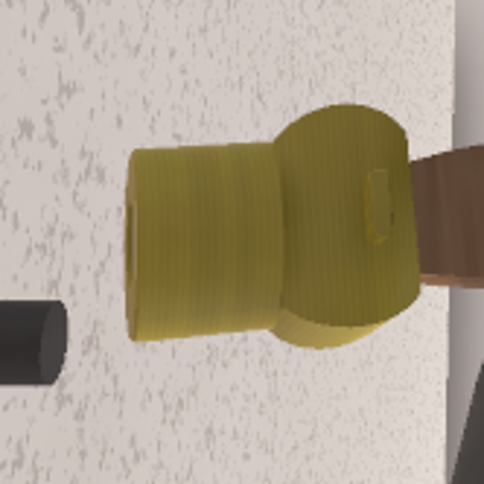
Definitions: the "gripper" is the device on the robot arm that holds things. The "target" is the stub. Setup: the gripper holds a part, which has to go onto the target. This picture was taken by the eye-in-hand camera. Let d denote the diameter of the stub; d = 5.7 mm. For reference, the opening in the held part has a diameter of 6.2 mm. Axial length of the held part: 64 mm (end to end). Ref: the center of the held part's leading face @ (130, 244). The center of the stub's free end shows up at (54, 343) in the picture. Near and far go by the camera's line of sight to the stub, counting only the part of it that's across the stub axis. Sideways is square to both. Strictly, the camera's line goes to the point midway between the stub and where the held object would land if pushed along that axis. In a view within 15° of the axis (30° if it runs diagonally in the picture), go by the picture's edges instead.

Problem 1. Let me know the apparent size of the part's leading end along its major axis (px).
194
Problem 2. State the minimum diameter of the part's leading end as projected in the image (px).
13
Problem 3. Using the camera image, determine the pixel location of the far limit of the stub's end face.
(67, 341)
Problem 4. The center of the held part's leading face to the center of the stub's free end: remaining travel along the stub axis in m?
0.005 m
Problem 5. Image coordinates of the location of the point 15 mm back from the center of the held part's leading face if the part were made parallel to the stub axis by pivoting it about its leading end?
(337, 244)
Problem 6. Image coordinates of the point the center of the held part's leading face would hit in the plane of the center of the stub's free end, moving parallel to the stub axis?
(62, 244)
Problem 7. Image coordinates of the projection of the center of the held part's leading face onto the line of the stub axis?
(123, 343)
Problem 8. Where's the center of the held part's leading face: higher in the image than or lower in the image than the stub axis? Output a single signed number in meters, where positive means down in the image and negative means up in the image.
-0.007
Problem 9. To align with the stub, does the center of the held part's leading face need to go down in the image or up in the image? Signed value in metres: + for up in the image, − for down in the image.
-0.007
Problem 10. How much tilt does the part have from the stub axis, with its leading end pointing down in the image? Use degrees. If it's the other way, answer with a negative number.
5
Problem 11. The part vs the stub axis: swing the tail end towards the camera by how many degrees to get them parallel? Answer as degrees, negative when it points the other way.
20
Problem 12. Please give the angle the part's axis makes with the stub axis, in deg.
21
